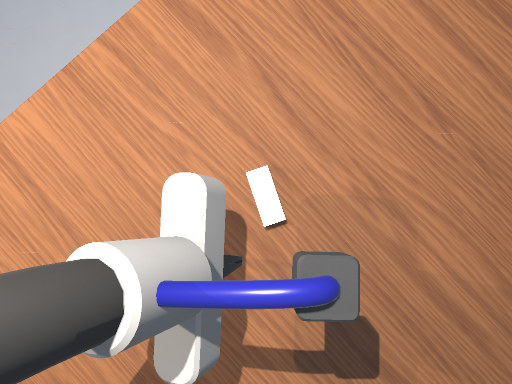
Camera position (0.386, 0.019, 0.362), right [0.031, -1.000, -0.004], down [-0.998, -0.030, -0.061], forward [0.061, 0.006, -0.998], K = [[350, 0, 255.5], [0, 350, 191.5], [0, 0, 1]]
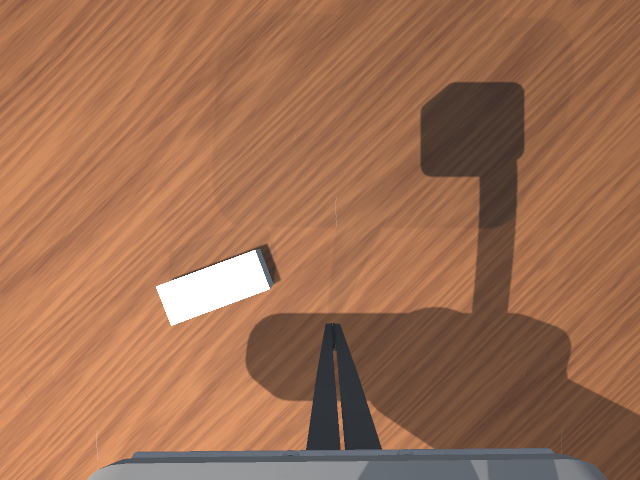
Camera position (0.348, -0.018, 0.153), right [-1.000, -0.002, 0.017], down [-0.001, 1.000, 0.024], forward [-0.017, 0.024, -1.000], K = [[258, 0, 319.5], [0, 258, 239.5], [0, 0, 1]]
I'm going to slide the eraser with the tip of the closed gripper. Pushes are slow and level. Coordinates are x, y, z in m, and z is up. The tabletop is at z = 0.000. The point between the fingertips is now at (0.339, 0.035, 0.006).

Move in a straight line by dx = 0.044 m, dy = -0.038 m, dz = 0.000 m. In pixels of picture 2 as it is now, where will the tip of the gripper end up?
(255, 259)

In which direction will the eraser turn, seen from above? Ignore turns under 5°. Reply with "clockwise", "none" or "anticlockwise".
anticlockwise

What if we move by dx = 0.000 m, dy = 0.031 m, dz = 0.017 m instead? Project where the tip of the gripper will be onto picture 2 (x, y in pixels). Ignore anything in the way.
(334, 399)

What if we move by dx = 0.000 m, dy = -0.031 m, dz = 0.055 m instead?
(342, 295)

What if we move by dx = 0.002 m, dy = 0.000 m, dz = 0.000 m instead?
(329, 326)
